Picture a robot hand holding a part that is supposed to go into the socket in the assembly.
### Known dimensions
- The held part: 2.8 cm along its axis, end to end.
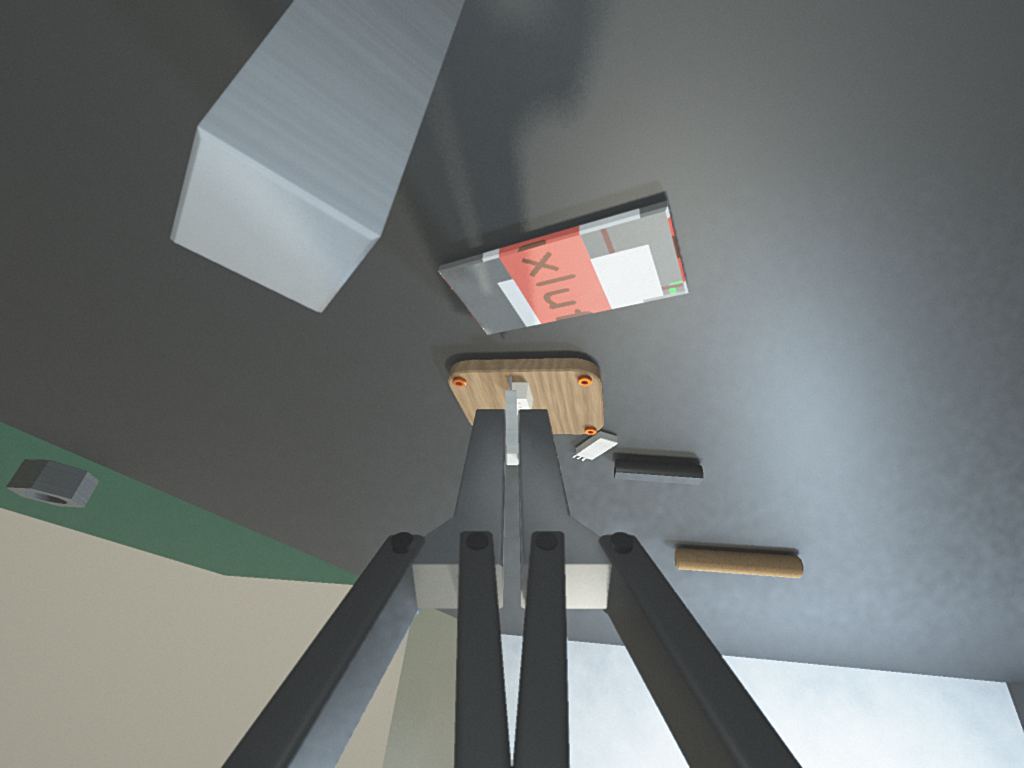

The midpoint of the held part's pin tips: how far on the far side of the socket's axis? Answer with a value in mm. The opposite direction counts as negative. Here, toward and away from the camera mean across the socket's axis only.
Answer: -17
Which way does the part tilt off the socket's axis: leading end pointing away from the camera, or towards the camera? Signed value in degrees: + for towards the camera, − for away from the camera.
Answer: -1
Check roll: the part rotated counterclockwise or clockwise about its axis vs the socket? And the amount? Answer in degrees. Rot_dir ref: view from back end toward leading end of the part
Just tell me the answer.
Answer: 11 degrees clockwise
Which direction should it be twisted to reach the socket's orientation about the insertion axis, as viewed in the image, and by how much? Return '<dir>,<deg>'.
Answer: counterclockwise,11
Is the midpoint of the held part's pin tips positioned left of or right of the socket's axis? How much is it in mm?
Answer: 4 mm left
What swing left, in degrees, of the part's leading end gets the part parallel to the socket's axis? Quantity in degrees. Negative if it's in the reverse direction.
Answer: -7
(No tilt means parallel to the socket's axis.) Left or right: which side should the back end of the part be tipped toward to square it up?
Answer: Left
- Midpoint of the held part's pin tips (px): (510, 381)
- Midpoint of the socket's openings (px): (520, 407)
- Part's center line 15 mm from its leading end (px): (511, 422)
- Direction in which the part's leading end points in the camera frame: [-0.02, -0.84, 0.54]
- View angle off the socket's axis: 61 degrees
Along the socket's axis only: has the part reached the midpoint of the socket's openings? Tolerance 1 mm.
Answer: Yes
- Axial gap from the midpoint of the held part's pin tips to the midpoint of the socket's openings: 0 mm
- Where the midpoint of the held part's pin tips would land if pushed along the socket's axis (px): (510, 381)
